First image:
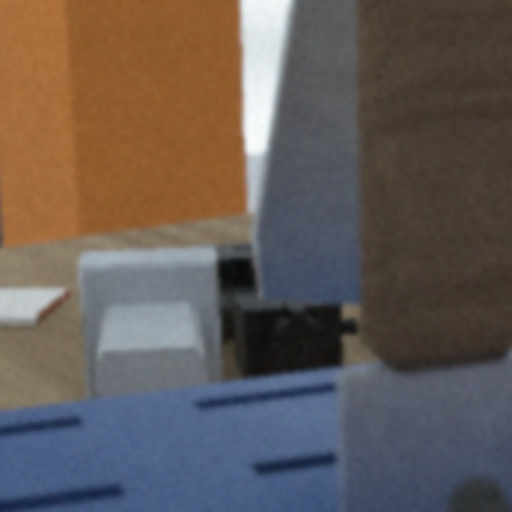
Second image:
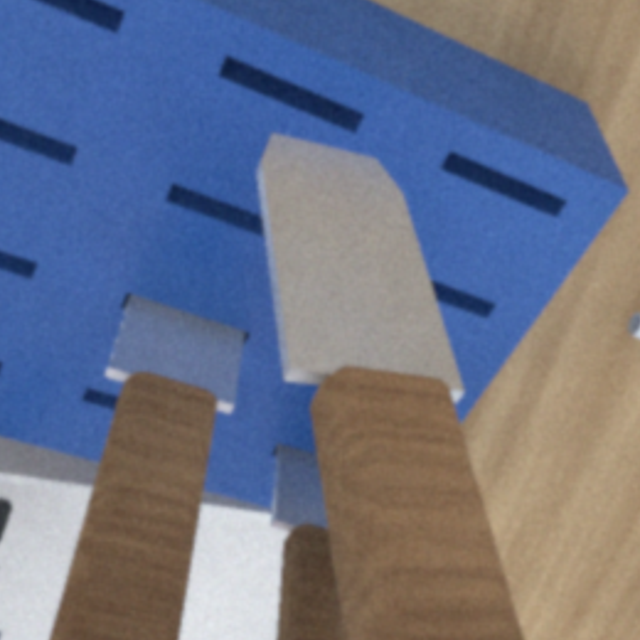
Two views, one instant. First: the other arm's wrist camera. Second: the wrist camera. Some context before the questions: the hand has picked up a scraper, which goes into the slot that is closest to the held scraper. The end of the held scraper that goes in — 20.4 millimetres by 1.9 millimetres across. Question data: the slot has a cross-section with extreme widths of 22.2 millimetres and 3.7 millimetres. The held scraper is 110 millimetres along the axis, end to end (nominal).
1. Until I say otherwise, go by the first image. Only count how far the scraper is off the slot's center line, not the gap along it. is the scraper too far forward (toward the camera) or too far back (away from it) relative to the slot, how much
too far back, 1.7 mm
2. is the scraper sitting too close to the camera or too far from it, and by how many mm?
too far from the camera, 1.7 mm
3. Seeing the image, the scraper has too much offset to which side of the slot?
The right
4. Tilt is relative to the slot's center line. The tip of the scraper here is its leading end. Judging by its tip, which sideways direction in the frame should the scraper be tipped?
Right
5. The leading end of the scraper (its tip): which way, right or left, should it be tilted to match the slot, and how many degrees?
Right, 11°
